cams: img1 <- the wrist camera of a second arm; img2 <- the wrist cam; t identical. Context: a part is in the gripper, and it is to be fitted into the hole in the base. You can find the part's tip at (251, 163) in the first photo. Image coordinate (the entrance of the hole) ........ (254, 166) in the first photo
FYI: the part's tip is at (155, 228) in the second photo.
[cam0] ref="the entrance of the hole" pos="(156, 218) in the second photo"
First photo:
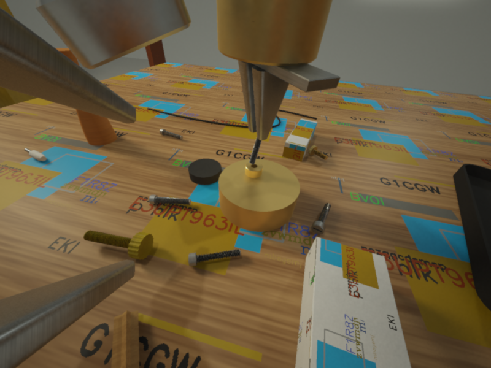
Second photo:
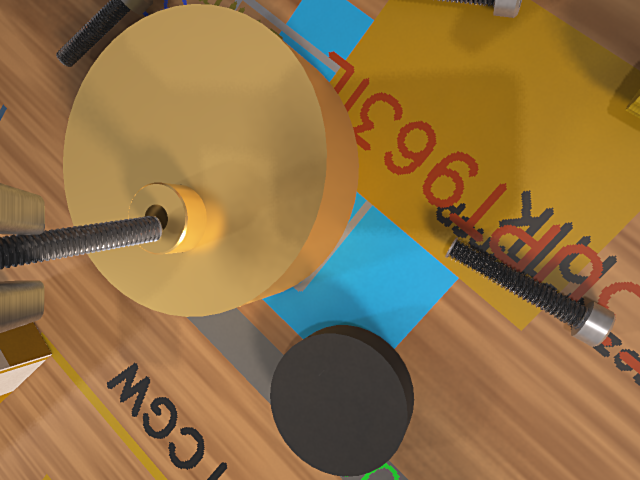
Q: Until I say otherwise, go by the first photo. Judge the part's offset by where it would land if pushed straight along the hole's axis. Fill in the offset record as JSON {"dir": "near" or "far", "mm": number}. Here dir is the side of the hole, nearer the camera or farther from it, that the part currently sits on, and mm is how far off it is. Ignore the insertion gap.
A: {"dir": "far", "mm": 1.0}
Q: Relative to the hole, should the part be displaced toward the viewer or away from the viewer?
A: Toward the viewer
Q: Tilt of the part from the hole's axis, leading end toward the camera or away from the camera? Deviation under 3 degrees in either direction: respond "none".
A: toward
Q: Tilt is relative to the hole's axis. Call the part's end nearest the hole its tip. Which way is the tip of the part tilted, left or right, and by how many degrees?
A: Left, 12 degrees
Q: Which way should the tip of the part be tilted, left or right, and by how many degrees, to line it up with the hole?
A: Right, 12 degrees
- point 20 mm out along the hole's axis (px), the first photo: (255, 148)
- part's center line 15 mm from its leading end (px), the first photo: (256, 148)
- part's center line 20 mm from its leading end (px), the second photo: (66, 242)
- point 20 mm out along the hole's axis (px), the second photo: (89, 218)
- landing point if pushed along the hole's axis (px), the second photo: (162, 227)
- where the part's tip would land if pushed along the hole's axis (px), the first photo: (251, 165)
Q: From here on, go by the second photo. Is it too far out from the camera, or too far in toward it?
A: Too far in toward the camera, 1.7 mm.
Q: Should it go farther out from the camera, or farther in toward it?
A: Farther out from the camera, 1.7 mm.
